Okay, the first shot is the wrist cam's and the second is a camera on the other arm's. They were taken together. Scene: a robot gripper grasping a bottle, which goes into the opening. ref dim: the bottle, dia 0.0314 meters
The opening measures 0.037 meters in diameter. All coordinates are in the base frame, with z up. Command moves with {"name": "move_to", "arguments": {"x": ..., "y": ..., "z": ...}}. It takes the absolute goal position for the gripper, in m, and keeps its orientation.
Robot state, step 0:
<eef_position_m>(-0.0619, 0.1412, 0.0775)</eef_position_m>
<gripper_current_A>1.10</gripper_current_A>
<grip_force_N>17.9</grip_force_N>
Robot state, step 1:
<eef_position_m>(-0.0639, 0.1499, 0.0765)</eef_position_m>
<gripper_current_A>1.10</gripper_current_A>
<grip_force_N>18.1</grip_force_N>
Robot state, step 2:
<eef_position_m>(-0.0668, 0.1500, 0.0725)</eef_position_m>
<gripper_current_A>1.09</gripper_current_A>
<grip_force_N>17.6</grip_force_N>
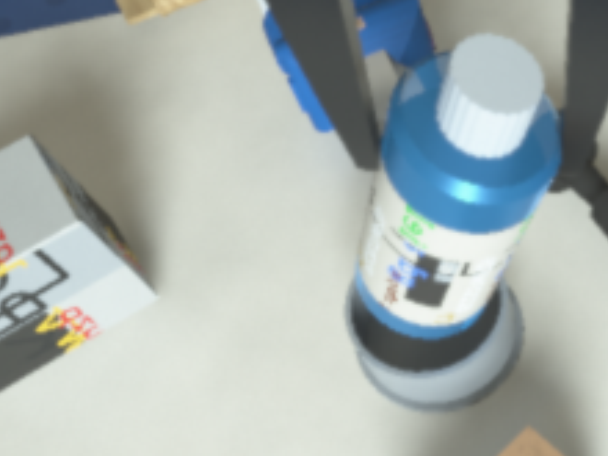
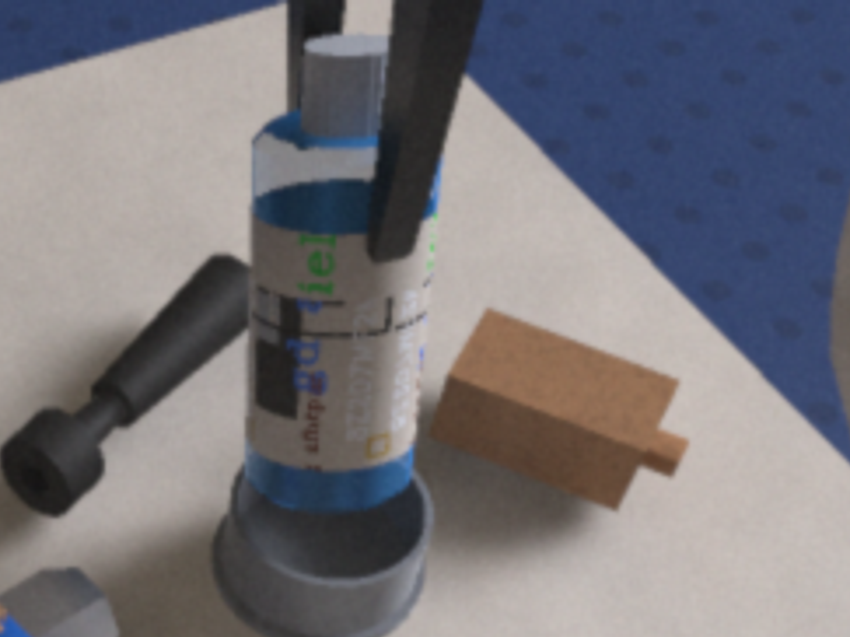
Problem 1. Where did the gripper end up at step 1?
(-0.0639, 0.1499, 0.0765)

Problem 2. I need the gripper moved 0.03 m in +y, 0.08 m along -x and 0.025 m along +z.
{"name": "move_to", "arguments": {"x": -0.1468, "y": 0.1800, "z": 0.0975}}
